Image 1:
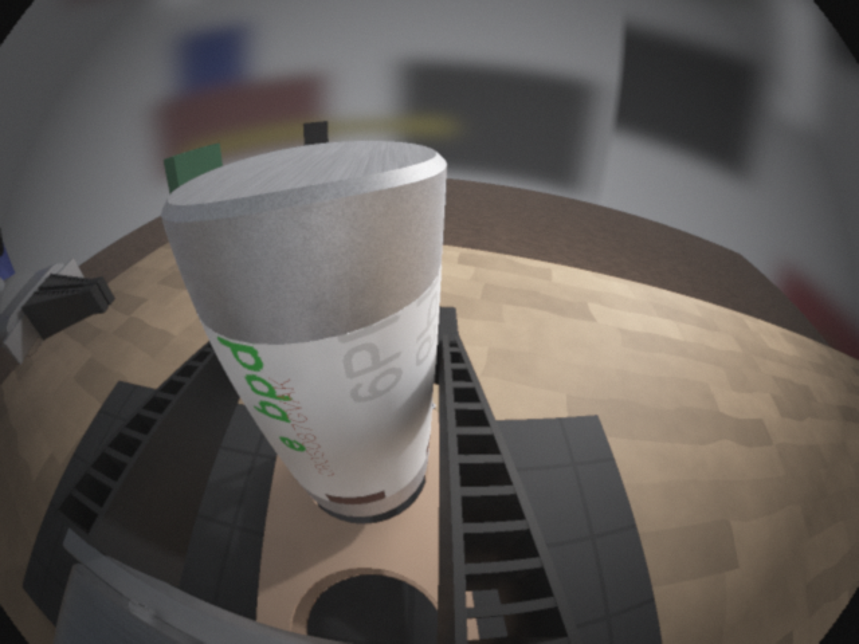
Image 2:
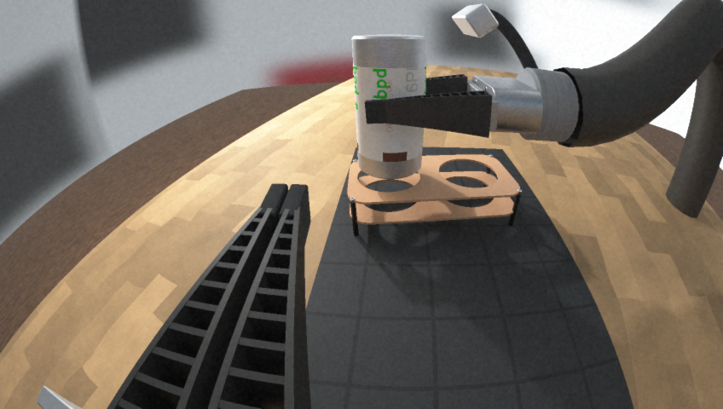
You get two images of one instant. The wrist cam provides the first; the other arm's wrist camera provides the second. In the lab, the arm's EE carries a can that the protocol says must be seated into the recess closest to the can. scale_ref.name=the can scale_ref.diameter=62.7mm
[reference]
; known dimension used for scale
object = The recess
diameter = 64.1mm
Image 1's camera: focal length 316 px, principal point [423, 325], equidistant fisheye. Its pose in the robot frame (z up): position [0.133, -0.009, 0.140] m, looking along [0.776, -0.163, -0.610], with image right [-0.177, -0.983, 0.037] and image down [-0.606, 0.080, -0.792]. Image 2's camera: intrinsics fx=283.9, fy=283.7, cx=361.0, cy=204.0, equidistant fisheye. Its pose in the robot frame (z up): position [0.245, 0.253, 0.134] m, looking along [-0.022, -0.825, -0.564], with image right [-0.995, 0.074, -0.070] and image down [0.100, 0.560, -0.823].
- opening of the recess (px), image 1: [364, 464]
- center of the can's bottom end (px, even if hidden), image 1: [360, 454]
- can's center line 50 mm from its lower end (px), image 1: [341, 387]
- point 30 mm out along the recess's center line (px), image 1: [356, 432]
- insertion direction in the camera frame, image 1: [-0.04, 0.79, 0.61]
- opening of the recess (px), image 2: [388, 175]
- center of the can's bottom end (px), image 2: [389, 164]
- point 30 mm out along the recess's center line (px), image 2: [388, 148]
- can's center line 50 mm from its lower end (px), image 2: [390, 116]
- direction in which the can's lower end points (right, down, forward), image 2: [0.04, 0.81, 0.58]
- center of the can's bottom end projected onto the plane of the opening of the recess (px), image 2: [390, 175]
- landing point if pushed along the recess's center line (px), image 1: [363, 466]
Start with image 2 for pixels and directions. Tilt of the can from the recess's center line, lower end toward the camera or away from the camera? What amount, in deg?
away, 1°
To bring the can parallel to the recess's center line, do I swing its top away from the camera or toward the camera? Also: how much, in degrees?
away, 1°
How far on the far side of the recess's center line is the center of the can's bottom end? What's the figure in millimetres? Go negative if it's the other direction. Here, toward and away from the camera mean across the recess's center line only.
0.0
